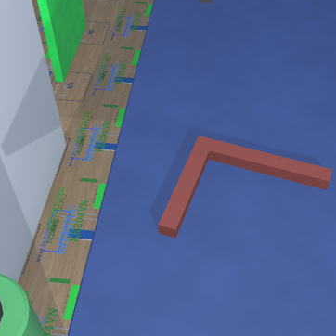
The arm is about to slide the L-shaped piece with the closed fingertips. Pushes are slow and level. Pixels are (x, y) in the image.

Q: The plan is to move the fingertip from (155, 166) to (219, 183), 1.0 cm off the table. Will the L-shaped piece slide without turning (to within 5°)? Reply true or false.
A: false

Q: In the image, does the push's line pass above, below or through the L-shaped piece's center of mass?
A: Below it

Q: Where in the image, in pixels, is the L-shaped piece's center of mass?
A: (229, 173)

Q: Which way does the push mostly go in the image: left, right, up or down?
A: right
